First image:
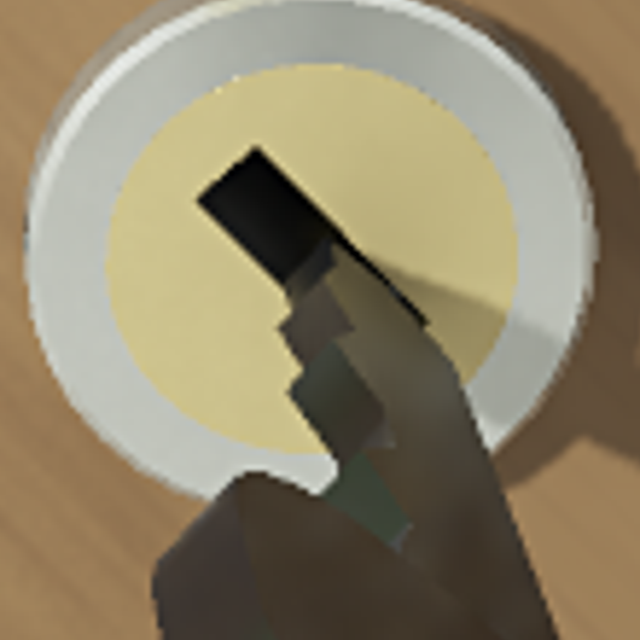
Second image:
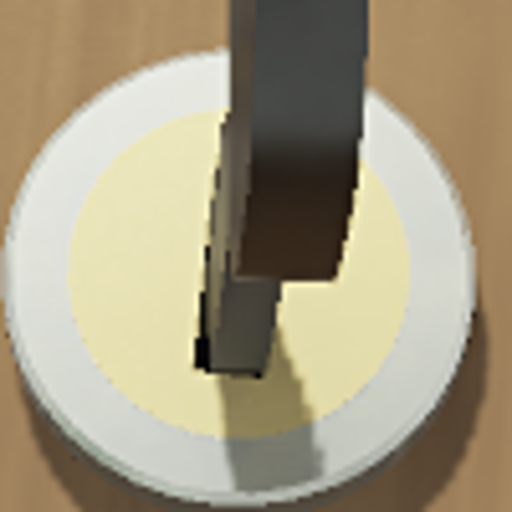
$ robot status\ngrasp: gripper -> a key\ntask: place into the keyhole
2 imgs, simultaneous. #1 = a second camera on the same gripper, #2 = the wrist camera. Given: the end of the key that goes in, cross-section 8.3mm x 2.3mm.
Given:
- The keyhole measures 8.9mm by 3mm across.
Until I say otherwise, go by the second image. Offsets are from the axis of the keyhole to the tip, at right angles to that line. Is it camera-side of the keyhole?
Yes.
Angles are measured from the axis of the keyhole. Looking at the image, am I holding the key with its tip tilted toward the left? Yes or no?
Yes
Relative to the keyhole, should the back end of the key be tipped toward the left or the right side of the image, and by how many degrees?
Toward the left side, 2 degrees
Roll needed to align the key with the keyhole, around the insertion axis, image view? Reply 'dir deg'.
cw 6
